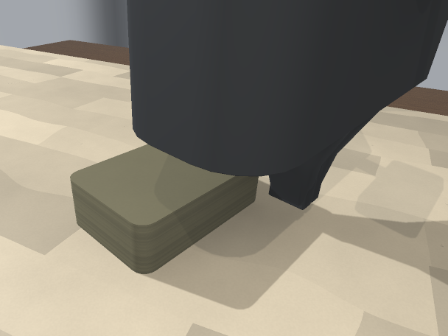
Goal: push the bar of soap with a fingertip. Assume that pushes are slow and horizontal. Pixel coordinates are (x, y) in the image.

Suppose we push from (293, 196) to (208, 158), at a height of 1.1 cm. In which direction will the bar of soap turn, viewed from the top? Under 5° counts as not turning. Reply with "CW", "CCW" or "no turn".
CCW
